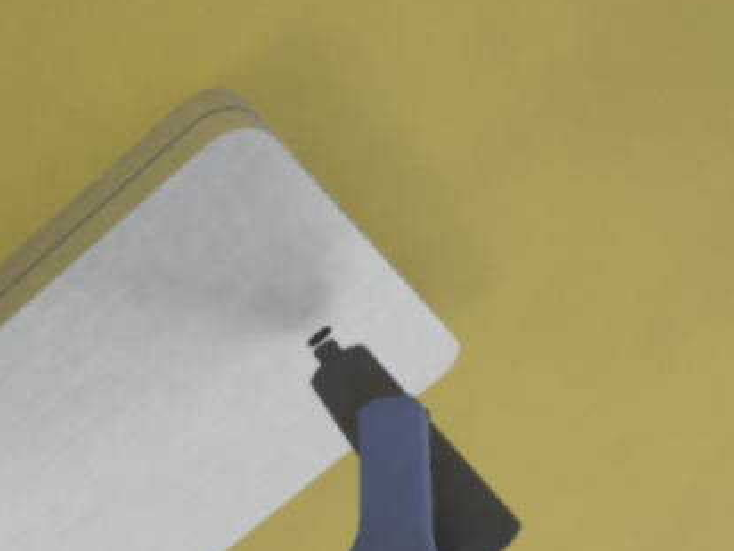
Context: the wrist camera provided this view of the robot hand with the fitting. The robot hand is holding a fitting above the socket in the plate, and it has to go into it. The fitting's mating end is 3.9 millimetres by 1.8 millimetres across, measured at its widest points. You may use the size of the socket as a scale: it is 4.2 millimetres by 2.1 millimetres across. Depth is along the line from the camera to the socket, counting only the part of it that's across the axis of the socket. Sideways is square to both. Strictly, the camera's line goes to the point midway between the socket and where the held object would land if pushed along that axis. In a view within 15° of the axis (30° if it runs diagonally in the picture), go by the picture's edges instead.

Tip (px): (323, 346)
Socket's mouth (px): (319, 336)
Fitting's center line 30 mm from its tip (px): (434, 491)
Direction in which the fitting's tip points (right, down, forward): [-0.49, -0.63, 0.60]
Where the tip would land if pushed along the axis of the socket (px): (315, 333)
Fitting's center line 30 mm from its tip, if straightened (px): (427, 503)
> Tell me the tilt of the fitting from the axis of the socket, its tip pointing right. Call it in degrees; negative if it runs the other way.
-3
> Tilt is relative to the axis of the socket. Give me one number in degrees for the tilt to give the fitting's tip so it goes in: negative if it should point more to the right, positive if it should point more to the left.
-3°
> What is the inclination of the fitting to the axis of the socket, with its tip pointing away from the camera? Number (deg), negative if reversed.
2
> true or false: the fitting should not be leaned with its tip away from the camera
true
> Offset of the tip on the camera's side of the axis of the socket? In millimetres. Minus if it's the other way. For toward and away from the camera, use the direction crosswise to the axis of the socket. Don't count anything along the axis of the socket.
1
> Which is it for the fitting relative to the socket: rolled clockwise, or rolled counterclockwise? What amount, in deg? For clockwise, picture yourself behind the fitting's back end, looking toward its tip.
Clockwise, 12 degrees
